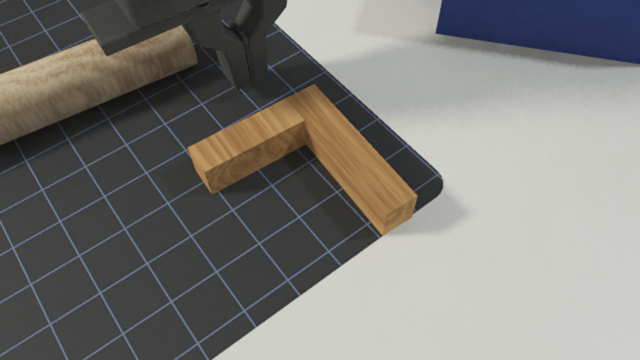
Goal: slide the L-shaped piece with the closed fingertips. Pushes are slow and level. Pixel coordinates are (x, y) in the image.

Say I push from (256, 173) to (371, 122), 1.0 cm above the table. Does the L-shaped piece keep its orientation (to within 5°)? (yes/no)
yes
